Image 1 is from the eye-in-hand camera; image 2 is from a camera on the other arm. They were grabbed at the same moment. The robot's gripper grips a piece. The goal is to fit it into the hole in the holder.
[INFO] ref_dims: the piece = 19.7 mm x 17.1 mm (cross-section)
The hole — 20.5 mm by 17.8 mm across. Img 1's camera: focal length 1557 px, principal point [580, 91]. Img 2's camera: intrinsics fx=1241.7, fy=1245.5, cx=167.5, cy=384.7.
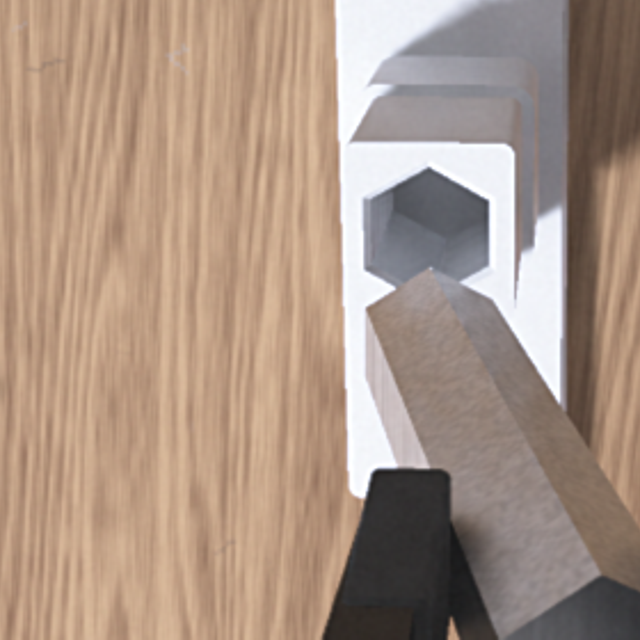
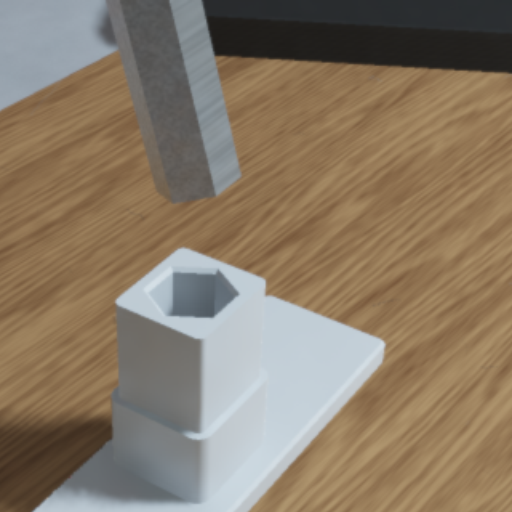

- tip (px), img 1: [429, 338]
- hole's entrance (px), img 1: [429, 234]
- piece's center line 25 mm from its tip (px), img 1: [466, 414]
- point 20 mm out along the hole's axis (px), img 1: [415, 282]
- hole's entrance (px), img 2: [191, 291]
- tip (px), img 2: [198, 183]
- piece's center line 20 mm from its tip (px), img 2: [177, 99]
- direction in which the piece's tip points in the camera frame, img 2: [0.24, 0.82, 0.52]
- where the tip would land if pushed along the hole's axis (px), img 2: [197, 276]
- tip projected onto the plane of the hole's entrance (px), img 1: [445, 272]
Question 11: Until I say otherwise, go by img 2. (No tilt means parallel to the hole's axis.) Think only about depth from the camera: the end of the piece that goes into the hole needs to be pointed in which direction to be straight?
Away from the camera
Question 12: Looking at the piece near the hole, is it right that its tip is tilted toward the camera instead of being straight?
Yes
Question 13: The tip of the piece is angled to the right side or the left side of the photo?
It is angled to the right side.
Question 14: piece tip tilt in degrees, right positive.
14
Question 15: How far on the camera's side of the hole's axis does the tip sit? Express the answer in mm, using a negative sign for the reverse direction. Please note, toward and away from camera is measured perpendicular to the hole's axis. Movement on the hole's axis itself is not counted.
-6.2
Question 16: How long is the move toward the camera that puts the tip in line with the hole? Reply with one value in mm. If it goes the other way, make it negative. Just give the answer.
+6.2
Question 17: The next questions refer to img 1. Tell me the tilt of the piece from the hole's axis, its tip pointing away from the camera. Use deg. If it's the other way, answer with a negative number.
+5
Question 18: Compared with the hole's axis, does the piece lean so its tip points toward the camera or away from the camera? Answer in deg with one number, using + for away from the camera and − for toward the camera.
+5
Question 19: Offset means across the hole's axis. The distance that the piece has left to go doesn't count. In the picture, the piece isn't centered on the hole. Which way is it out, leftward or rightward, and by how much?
Rightward, 3.8 mm
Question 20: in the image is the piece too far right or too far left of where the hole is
too far right
